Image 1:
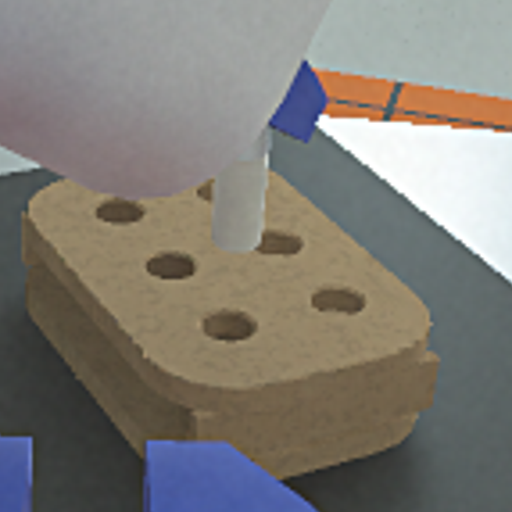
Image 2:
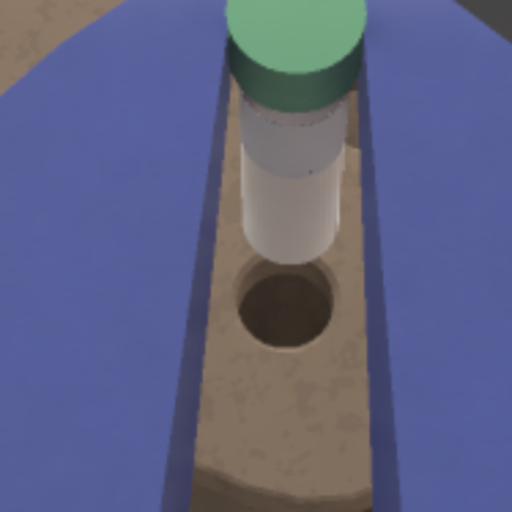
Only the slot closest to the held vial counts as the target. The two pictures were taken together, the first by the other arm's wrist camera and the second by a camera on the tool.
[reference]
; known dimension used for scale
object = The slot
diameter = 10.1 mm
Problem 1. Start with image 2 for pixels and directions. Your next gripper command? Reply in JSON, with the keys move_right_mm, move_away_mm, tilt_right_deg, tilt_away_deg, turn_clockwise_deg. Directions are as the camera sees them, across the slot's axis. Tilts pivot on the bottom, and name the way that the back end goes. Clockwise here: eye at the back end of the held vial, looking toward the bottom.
{"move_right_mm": -0.3, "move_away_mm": 0.0, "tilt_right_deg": 0, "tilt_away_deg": 0, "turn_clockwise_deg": 0}

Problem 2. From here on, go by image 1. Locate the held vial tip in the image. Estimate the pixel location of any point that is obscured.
(235, 241)

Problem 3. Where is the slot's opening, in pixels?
(227, 324)

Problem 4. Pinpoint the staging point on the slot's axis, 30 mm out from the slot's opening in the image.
(239, 182)

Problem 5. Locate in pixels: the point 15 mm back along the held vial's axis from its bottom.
(241, 167)

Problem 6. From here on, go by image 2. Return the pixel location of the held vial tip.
(290, 222)

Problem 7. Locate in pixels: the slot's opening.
(285, 298)

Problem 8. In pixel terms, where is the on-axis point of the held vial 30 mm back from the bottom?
(294, 65)

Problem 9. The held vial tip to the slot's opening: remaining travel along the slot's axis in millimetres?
18.0 mm

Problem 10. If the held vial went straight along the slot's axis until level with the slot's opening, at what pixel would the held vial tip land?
(288, 298)

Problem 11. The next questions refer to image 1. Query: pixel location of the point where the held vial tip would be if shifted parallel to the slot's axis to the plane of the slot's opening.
(228, 325)

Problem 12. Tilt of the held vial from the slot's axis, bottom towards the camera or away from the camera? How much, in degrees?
towards, 0.1 degrees
